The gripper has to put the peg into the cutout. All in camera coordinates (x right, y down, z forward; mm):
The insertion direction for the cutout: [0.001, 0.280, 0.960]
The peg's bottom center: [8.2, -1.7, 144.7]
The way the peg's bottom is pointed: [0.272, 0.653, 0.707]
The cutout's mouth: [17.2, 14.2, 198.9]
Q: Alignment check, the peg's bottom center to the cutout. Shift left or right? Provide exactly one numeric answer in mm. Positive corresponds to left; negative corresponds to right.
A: -8.9

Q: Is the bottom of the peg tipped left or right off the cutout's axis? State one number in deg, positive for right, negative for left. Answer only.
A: 16

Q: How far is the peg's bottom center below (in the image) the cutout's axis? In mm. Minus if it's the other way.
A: -0.2

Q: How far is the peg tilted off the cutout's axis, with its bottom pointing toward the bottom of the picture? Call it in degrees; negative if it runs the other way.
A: 25
